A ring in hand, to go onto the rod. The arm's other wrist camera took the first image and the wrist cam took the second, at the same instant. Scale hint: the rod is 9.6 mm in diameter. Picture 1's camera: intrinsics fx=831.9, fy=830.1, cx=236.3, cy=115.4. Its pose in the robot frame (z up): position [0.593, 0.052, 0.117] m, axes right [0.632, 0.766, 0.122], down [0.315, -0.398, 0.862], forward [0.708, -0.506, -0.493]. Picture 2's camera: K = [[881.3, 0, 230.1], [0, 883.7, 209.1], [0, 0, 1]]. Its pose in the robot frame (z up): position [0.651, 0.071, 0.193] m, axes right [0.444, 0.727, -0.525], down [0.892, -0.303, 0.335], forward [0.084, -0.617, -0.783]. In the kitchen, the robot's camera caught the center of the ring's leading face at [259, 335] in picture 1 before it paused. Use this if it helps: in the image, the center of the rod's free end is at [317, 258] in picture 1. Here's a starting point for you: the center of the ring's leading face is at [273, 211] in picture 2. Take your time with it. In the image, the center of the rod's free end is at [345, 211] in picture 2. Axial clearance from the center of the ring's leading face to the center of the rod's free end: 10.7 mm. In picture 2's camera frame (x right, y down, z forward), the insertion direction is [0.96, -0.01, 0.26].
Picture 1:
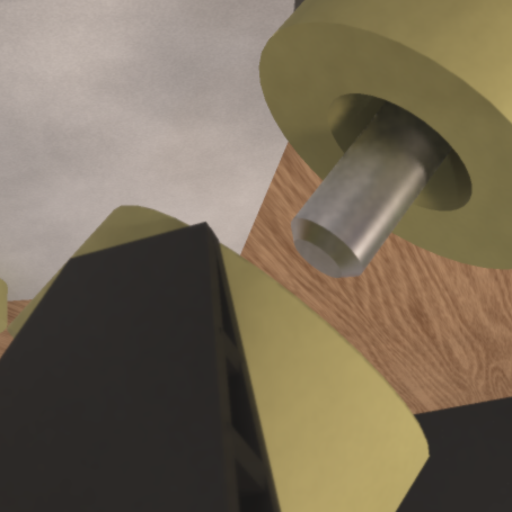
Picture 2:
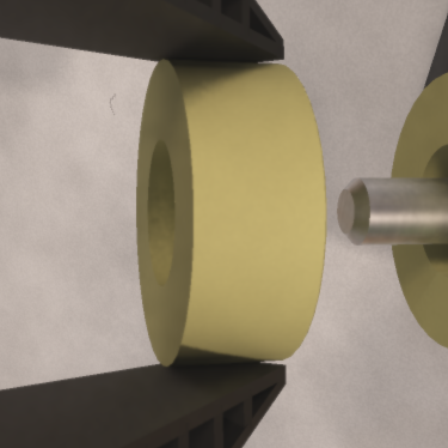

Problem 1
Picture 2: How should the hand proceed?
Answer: It's lined up and straight, so push it straight on.
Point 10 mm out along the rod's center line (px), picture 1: [263, 330]
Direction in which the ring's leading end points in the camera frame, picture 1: [0.61, -0.69, 0.39]
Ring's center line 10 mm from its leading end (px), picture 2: [203, 212]
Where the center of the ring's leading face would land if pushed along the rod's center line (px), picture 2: [345, 211]
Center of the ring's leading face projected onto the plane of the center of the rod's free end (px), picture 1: [317, 258]
